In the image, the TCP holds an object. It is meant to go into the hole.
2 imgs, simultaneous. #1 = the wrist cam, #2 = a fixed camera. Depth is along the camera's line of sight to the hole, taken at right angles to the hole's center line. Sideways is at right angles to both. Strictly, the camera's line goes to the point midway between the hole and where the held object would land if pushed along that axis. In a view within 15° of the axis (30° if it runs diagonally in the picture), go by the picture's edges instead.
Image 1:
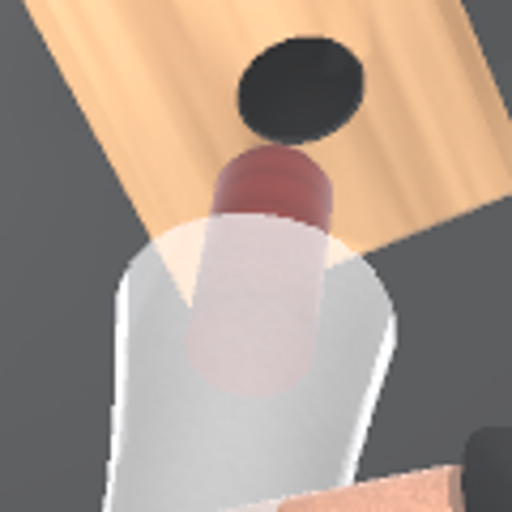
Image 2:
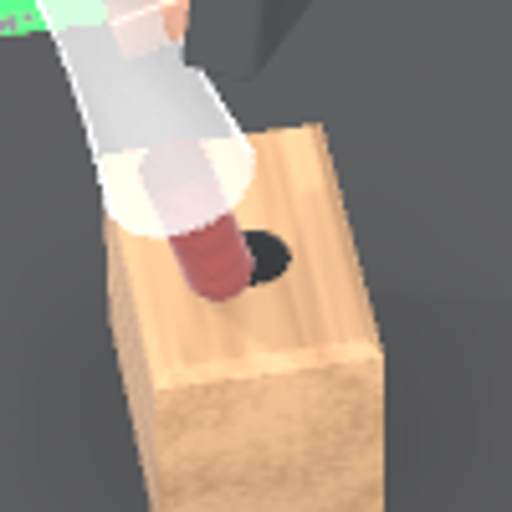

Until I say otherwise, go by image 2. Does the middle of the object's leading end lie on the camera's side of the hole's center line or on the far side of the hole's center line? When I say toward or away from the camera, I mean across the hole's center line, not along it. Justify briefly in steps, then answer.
Image 2: leading end at [224, 281], hole at [252, 257]
Image 1: leading end at [276, 180], hole at [300, 91]
Let g be the gap along the axis, d the offset away from image 2's camera, and s the offset to the right in image 2
s ≈ -3.7 mm
In image 2 it looks -3.0 mm out along the axis: 0.69 g + 0.73 d = -3.0
In image 1 it looks 5.9 mm out along the axis: 0.55 g - 0.83 d + 0.11 s = 5.9
Solving: g = 2.2 mm, d = -6.2 mm
=> Camera's side
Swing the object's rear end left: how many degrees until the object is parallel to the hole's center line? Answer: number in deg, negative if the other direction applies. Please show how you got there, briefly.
Leading end at [224, 281]
30 mm back along its center line: [151, 115]
If it were straight, that would be at [219, 114]
The difference has a component of 67.7 px left
At about 8.07 px/mm, that's 67.7 / 8.07 = 8.4 mm
Its rear end leans asin(8.4 / 30) = 16° that way, so its leading end points right
=> -16
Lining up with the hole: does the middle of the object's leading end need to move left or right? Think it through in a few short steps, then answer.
Leading end at [224, 281], hole at [252, 257]
Gap along the axis ≈ 2.2 mm
Pushed straight in, it lands at [224, 293]
Its miss has a component of 28.5 px left
Scale that way ≈ 7.81 px/mm
Offset = 28.5 / 7.81 = 3.6 mm
=> Right
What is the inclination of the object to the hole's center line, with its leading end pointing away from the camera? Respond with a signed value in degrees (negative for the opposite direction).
-3
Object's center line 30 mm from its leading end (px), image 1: [235, 425]
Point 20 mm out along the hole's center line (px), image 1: [361, 233]
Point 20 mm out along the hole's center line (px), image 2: [249, 147]
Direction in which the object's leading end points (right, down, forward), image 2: [0.30, 0.75, 0.60]
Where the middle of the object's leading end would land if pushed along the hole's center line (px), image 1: [270, 166]
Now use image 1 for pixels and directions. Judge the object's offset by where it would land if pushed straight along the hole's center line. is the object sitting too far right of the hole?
no
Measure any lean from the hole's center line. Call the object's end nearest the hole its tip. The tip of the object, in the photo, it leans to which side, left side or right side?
right
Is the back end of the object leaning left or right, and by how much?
Left, 16°
